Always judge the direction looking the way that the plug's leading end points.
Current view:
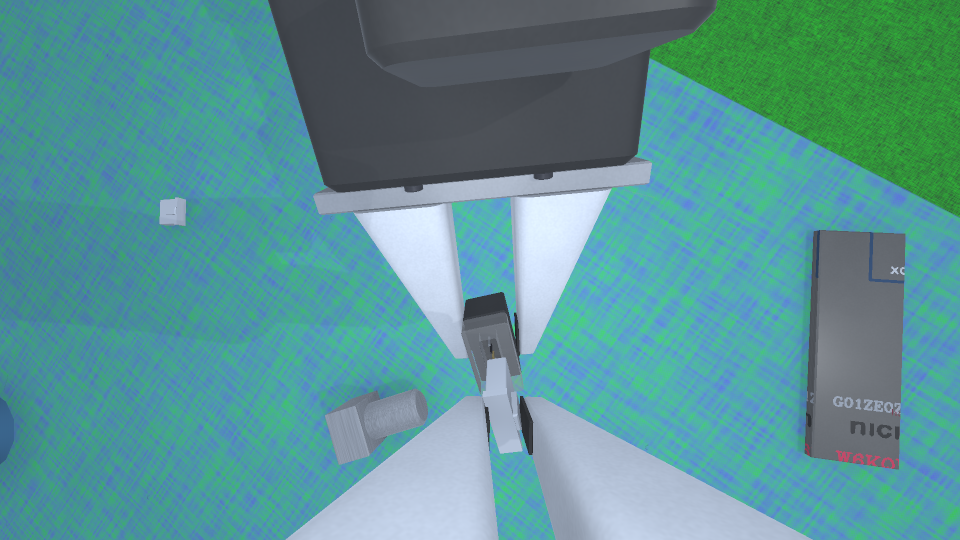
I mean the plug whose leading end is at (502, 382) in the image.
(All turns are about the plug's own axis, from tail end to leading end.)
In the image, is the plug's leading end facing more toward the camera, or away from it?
away
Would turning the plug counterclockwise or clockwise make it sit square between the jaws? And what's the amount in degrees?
15° clockwise
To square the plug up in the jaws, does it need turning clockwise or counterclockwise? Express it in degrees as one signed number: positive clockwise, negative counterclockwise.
15
